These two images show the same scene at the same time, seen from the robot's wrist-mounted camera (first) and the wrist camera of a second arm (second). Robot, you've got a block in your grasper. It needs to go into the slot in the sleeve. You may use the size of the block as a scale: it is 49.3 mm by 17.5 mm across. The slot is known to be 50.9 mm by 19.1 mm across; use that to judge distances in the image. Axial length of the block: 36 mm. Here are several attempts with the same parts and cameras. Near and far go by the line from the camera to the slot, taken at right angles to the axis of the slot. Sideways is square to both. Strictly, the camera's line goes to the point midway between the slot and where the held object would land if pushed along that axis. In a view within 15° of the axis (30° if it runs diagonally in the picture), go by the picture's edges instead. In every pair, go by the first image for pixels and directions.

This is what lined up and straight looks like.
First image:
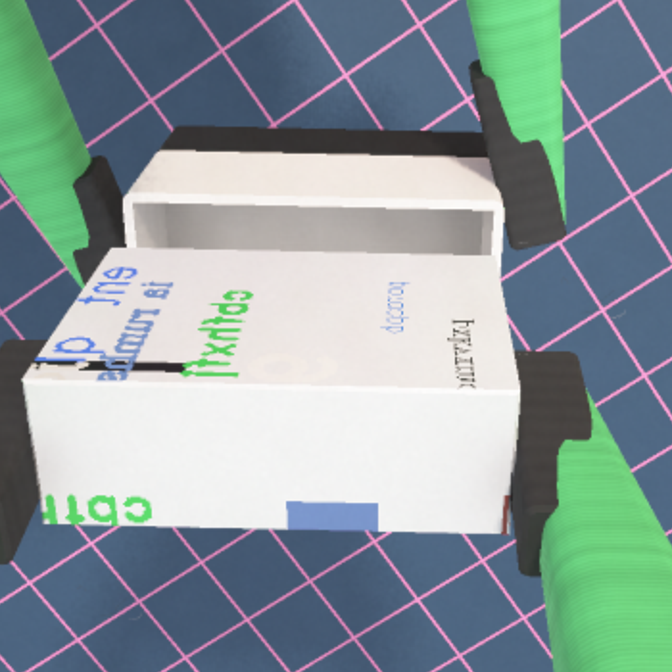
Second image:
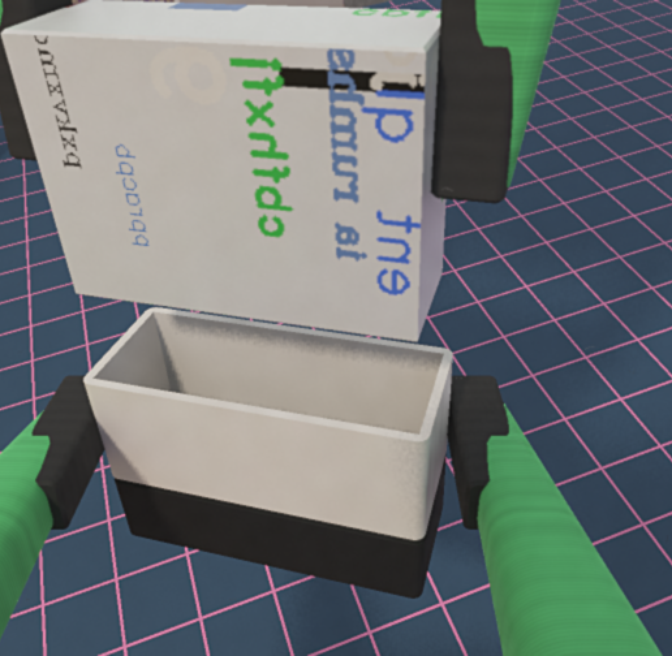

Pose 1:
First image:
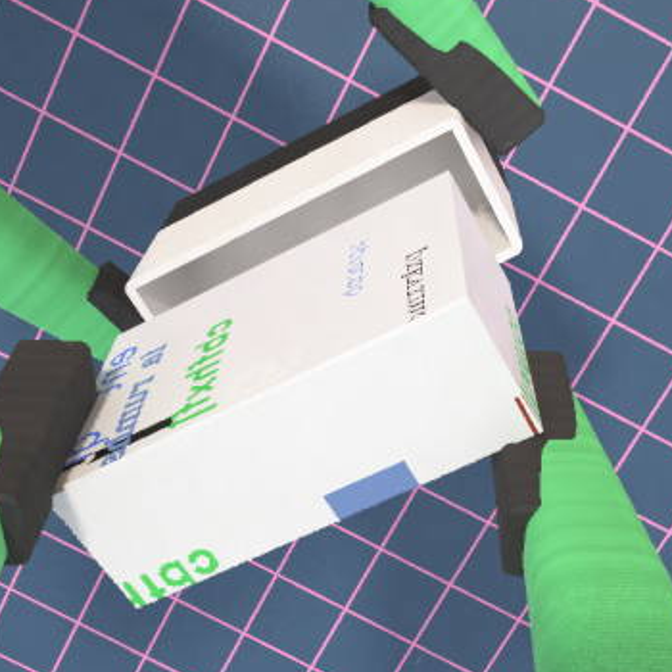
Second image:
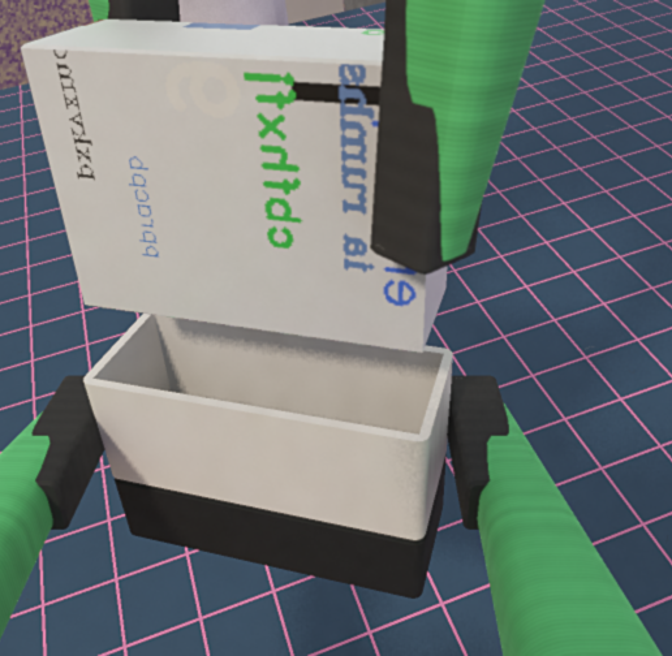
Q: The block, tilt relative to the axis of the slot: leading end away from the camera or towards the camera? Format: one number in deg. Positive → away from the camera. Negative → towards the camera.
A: -2

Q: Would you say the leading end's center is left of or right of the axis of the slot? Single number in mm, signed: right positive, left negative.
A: -0.2

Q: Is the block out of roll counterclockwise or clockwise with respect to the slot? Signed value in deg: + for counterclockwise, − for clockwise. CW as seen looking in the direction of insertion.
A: 0

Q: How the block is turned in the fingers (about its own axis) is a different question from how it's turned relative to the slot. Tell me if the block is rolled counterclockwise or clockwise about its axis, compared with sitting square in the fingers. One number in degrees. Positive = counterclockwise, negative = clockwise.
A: 29
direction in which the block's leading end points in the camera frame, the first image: [-0.01, -0.45, 0.89]
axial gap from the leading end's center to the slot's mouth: 12.2 mm

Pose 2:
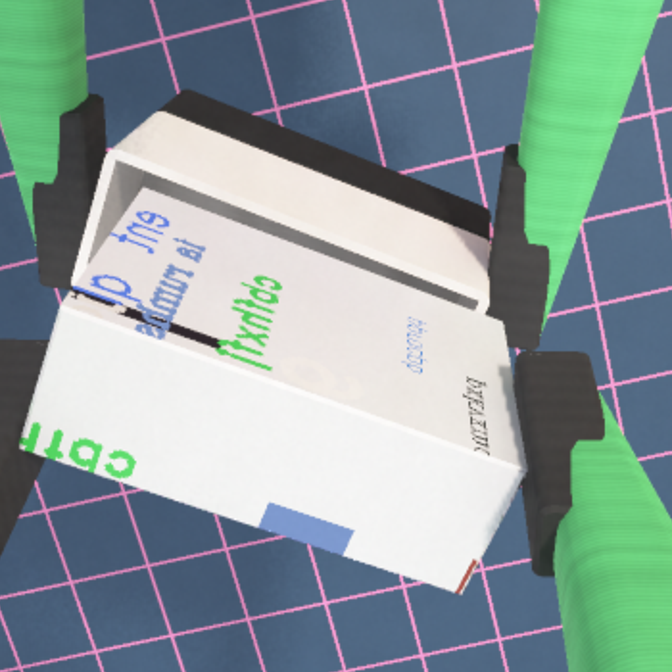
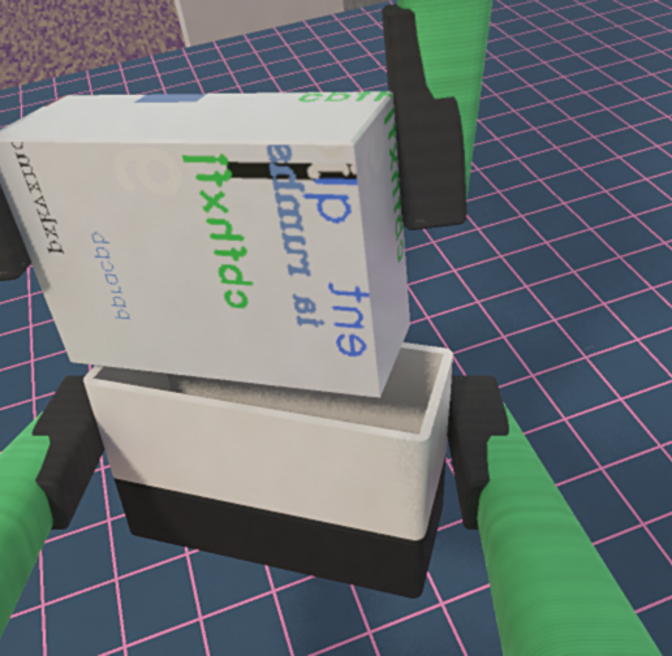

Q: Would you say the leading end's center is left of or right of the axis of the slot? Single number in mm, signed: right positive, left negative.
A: 4.4

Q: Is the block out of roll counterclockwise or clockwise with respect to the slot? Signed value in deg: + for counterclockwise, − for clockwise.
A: -1

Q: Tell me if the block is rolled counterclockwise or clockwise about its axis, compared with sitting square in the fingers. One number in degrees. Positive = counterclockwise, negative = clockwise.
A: -21
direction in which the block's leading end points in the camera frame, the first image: [0.01, -0.43, 0.91]
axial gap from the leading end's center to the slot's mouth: 3.5 mm

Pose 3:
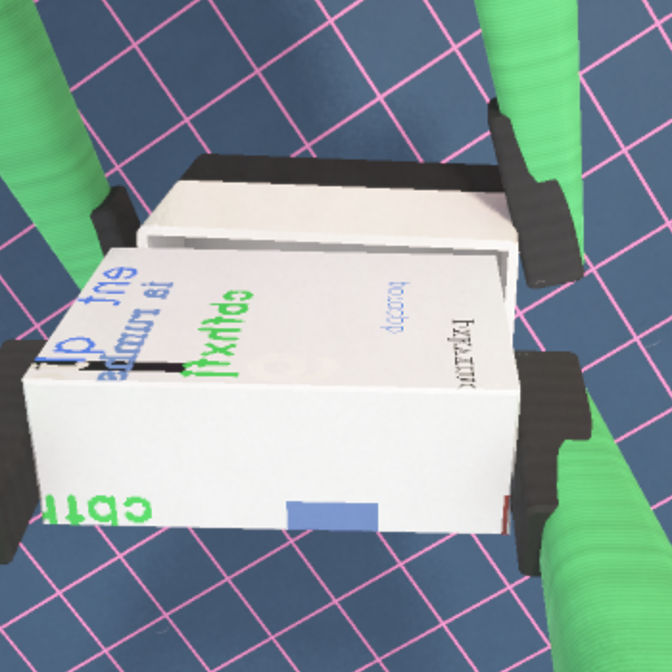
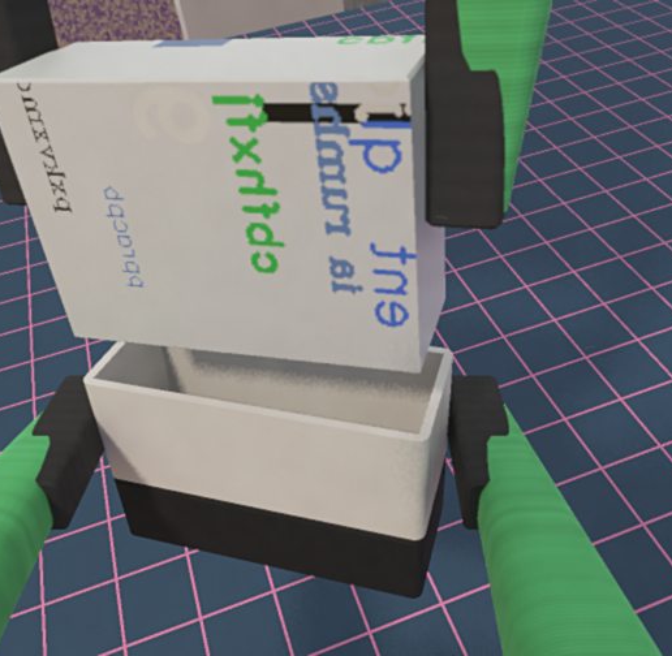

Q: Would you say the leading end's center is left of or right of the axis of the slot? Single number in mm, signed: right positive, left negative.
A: -2.5

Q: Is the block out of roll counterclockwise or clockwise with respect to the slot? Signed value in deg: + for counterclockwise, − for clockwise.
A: 0

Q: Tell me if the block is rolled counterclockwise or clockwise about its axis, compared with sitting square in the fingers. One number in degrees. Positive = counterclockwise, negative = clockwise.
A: 0
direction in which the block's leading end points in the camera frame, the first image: [0.01, -0.43, 0.91]
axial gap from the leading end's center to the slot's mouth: 11.6 mm

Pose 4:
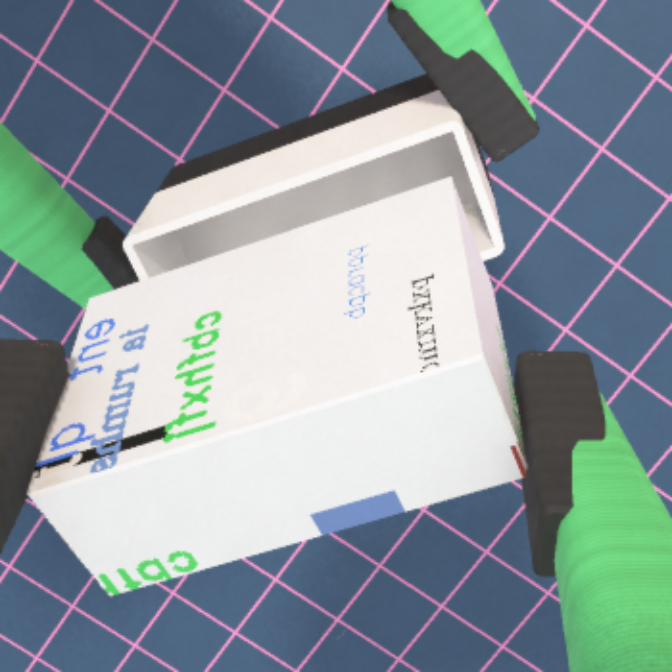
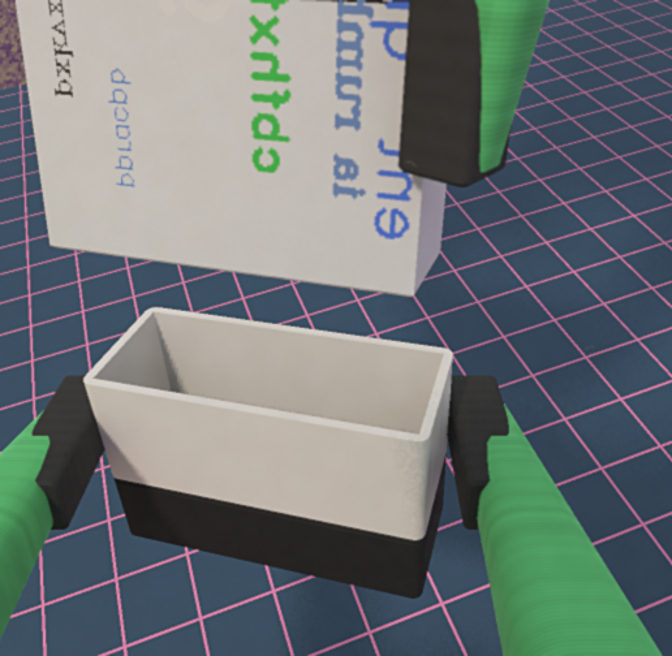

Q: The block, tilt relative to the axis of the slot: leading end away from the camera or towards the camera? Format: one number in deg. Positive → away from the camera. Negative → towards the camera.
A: -10

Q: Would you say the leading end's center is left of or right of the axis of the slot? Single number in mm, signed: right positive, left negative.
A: -1.4

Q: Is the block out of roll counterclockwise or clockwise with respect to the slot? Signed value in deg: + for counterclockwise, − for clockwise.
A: 0

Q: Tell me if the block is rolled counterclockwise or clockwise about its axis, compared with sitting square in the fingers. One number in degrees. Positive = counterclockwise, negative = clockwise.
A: 21
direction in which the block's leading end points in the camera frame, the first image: [-0.05, -0.59, 0.81]
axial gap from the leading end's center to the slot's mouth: 21.5 mm
